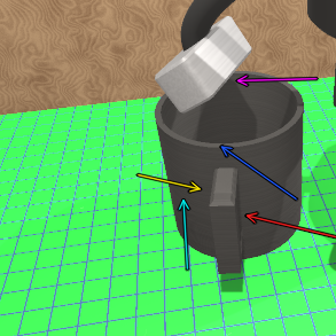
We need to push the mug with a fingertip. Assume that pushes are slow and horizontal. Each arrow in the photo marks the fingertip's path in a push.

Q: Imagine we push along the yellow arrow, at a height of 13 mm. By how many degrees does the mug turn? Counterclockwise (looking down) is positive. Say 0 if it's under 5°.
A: 0
